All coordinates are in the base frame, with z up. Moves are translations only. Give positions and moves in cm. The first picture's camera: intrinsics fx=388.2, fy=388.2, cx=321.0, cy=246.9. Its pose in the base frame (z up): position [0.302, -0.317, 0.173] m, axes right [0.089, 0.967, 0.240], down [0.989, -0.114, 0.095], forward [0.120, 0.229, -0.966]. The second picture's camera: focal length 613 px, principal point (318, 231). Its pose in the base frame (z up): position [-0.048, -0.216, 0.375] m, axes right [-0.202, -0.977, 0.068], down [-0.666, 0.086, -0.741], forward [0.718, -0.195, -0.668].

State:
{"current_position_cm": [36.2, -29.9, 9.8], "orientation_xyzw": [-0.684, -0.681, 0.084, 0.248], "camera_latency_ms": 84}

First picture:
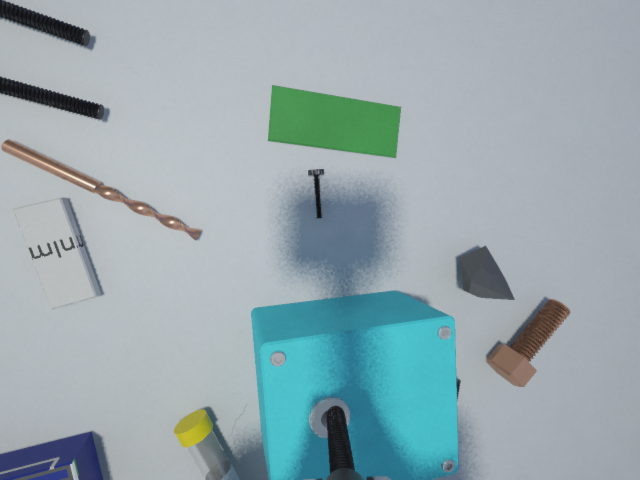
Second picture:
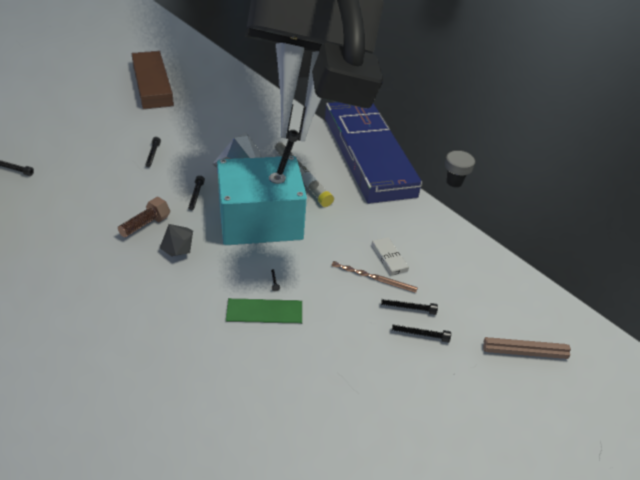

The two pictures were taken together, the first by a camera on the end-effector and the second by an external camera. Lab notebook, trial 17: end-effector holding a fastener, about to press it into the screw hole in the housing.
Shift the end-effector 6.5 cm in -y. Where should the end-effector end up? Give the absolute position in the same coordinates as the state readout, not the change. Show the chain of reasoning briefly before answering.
Now at [36.2, -29.9, 9.8]
Move by [0.0, -6.5, 0.0]
x: 36.2 + 0.0 = 36.2
y: -29.9 - 6.5 = -36.4
z: 9.8 + 0.0 = 9.8
Answer: [36.2, -36.4, 9.8]
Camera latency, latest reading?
84 ms
